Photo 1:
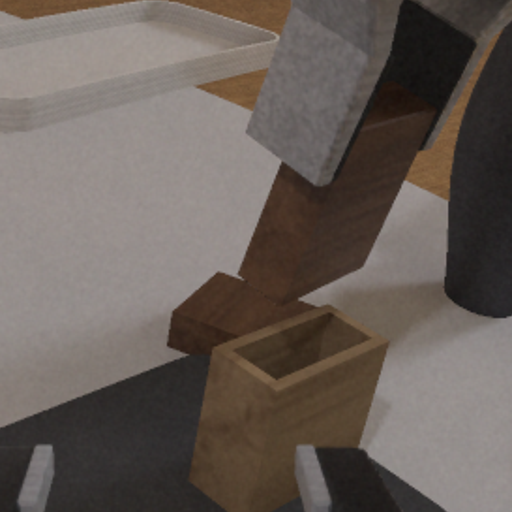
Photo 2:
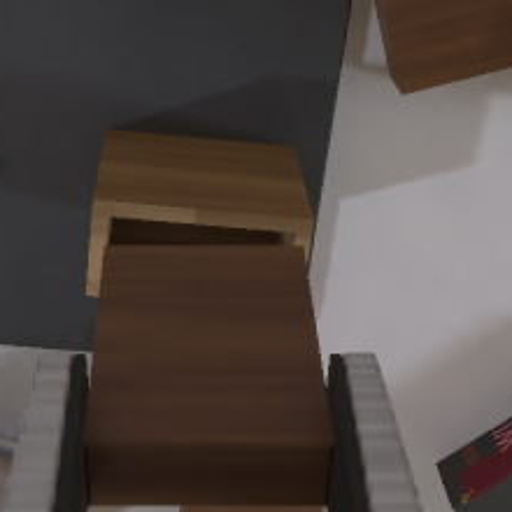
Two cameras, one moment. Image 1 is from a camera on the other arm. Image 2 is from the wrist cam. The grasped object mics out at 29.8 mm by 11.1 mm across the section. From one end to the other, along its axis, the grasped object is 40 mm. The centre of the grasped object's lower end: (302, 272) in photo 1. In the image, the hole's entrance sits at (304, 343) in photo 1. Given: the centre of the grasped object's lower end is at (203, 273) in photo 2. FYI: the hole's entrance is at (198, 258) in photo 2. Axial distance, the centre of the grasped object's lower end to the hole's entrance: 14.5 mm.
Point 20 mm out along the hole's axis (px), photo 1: (325, 257)
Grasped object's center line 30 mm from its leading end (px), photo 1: (357, 146)
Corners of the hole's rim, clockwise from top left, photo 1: (231, 350), (329, 312), (372, 338), (276, 380)
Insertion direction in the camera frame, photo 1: [-0.13, 0.79, 0.59]
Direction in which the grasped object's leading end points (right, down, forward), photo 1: [-0.27, 0.68, 0.68]
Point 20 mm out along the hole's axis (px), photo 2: (200, 318)
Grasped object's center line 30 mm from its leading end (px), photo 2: (206, 419)
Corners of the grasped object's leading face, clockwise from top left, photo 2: (107, 246), (300, 246), (296, 299), (110, 299)
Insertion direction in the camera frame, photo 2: [0.00, -0.37, 0.93]
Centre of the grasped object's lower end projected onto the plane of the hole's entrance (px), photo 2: (201, 232)
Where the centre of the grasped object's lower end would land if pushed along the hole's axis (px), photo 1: (288, 333)
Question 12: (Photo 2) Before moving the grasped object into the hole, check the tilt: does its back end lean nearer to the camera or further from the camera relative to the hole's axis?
Further
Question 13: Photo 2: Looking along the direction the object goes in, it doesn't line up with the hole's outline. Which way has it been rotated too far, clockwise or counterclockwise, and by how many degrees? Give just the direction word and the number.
counterclockwise 6
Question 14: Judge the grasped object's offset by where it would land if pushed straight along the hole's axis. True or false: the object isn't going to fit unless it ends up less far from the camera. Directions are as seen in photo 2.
False
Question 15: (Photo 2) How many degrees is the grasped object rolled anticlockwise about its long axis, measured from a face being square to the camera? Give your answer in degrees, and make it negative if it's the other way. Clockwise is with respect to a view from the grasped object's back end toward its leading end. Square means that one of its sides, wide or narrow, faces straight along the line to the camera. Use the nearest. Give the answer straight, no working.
-2
